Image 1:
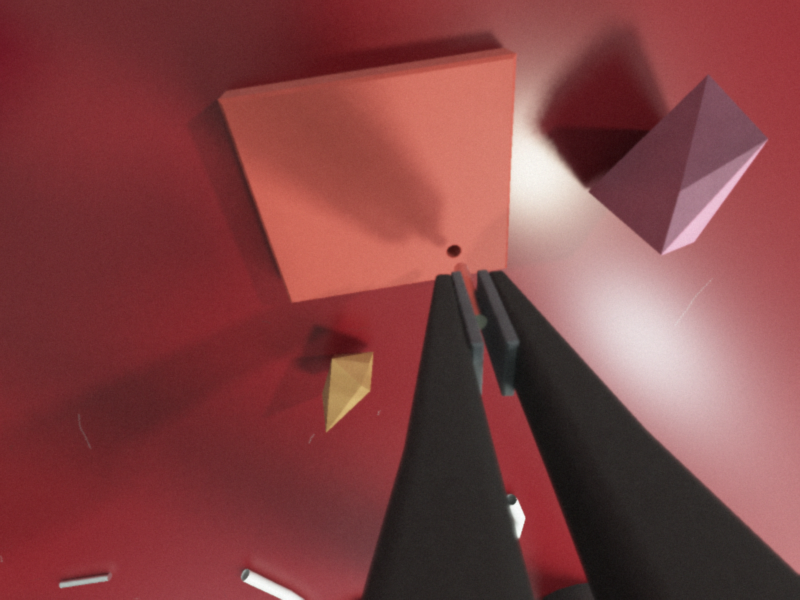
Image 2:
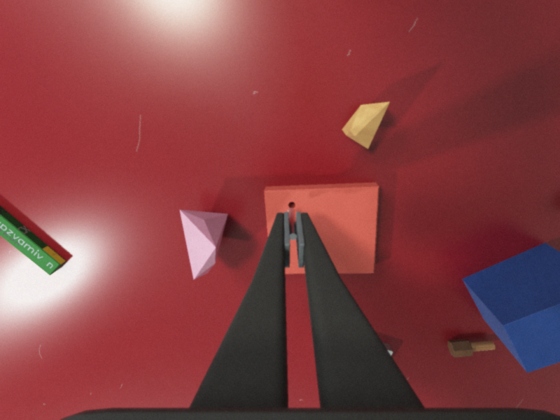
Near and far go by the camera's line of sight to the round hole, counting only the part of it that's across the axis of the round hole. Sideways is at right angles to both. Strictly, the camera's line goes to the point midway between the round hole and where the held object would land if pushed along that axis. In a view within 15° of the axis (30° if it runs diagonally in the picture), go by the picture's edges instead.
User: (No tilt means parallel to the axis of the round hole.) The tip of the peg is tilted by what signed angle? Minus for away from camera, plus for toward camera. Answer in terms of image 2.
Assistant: +7°
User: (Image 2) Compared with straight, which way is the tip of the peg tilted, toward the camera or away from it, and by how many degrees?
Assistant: Toward the camera, 7°
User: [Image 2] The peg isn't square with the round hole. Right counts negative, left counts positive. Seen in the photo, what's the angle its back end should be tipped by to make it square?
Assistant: 5°
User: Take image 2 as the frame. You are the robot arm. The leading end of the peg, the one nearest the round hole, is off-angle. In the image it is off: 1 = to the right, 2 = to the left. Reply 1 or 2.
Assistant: 2
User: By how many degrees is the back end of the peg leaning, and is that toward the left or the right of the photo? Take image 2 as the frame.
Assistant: 5°, toward the right.
